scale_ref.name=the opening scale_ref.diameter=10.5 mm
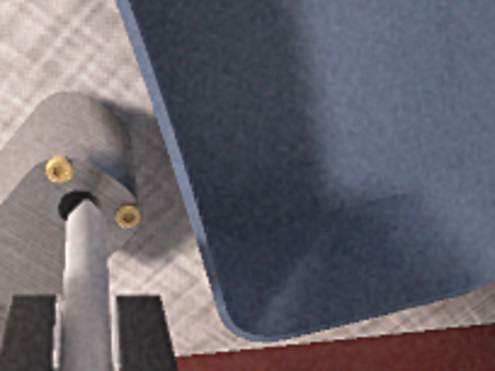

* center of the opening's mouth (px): (79, 208)
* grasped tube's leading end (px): (86, 204)
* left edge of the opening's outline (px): (58, 208)
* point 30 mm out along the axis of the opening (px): (78, 284)
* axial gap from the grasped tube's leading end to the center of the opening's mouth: 0.1 mm
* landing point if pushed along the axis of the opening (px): (86, 203)
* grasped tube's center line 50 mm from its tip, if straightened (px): (86, 347)

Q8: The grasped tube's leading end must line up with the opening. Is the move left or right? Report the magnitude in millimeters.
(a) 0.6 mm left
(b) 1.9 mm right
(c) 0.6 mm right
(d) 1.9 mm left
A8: d

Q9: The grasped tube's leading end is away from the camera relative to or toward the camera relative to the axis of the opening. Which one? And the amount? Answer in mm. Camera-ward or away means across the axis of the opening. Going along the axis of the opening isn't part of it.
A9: toward, 1.5 mm
